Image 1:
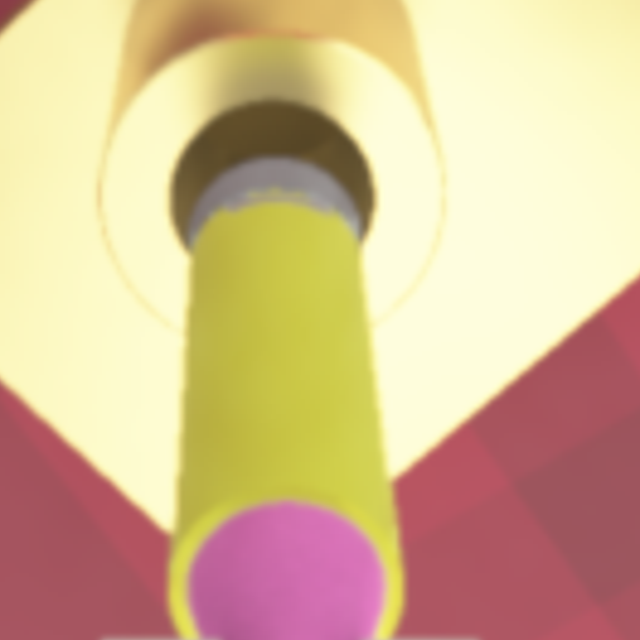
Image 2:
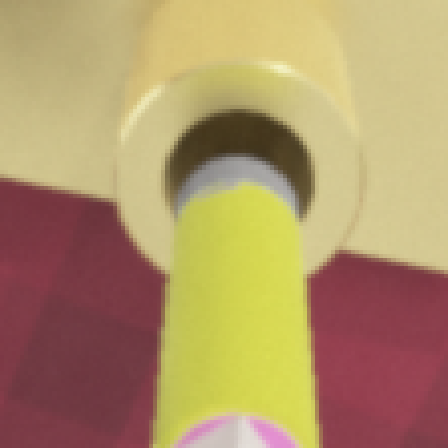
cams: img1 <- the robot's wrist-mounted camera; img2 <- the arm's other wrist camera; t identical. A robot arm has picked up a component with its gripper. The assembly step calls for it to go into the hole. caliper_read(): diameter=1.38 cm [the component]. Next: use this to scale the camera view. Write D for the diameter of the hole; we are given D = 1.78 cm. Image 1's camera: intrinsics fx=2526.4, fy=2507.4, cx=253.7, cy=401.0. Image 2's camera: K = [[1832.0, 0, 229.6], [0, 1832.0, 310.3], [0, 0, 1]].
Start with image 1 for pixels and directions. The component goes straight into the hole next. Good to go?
Yes. It's lined up and straight, so slide it straight in.
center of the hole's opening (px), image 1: [272, 200]
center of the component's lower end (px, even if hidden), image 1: [274, 234]
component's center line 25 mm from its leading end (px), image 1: [278, 354]
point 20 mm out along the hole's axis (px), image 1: [274, 286]
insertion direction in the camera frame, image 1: [0.00, -0.41, 0.91]
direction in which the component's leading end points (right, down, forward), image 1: [0.00, -0.41, 0.91]
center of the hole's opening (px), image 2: [239, 182]
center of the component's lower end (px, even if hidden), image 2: [236, 212]
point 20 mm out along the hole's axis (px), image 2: [240, 246]
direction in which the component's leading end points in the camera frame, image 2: [0.00, -0.41, 0.91]
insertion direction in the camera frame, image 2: [0.00, -0.41, 0.91]
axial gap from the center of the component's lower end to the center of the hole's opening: 9.5 mm
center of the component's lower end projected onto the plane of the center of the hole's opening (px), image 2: [235, 183]
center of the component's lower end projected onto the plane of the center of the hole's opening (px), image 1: [273, 196]
